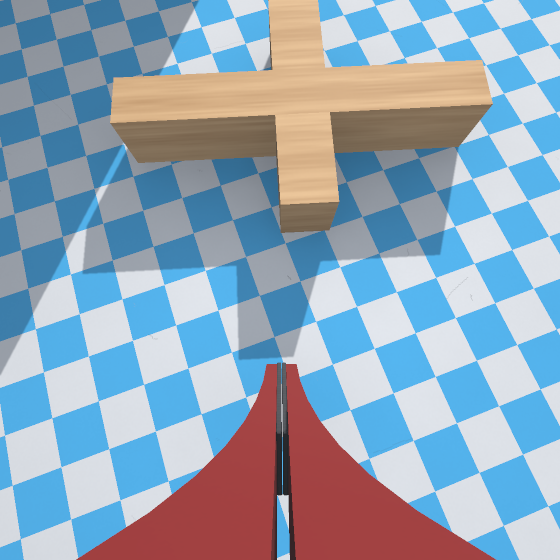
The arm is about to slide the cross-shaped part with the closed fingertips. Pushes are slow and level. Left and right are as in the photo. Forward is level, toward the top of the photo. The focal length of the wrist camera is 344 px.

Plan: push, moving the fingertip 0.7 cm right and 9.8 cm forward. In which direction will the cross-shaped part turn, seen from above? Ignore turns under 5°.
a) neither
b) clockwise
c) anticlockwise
a

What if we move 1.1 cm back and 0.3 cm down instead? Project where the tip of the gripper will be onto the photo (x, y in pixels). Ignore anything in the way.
(281, 426)
